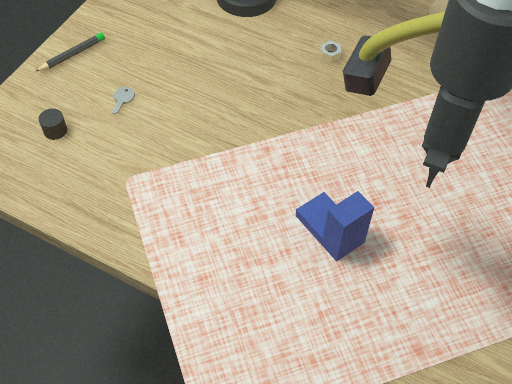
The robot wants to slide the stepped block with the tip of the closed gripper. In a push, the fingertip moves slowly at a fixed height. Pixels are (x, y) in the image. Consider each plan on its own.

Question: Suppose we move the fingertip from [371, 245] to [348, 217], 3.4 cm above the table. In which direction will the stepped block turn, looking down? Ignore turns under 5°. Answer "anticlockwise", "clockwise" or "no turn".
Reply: anticlockwise

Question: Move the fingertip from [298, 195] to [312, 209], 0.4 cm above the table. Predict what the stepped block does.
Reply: It slides along with almost no turn.

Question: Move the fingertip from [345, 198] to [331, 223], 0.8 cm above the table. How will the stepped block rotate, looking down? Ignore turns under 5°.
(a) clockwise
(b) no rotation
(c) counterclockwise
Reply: c

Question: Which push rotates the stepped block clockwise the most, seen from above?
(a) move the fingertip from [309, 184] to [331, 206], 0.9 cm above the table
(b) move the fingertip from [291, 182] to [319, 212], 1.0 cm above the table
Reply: (a)
